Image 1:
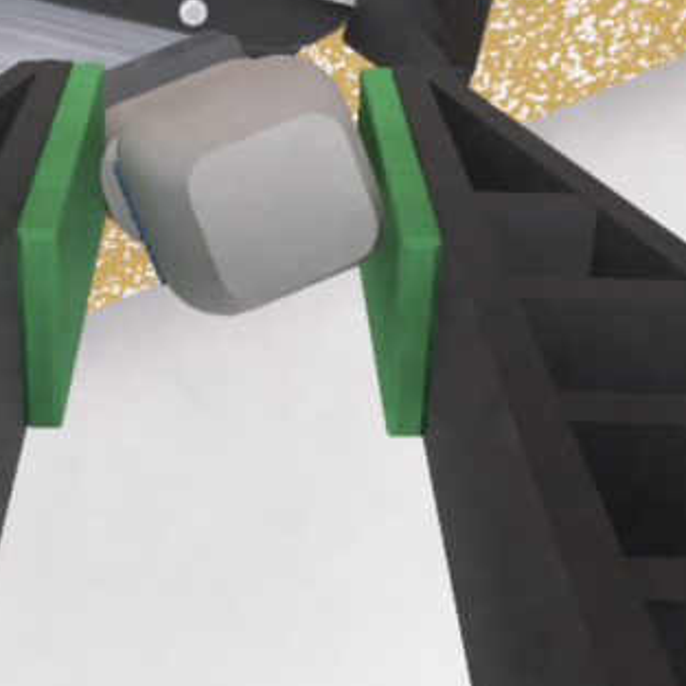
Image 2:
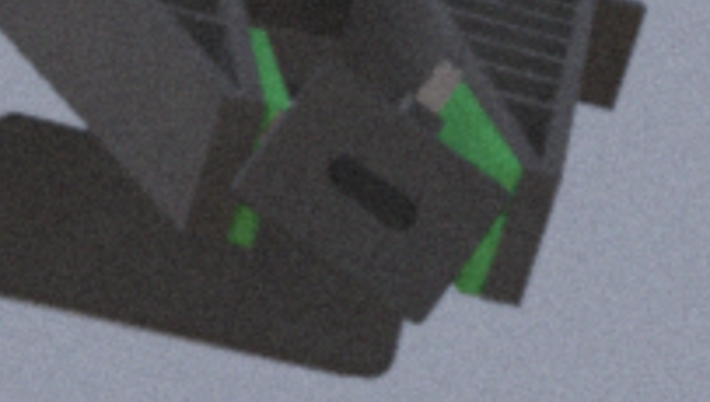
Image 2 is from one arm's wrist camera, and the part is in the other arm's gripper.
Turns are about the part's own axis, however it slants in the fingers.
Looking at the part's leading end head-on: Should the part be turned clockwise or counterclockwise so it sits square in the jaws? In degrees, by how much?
counterclockwise, 22°
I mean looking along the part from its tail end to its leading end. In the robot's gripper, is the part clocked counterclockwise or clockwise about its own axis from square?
counterclockwise
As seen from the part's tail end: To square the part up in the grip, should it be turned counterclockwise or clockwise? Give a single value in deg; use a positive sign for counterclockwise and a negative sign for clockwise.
-22
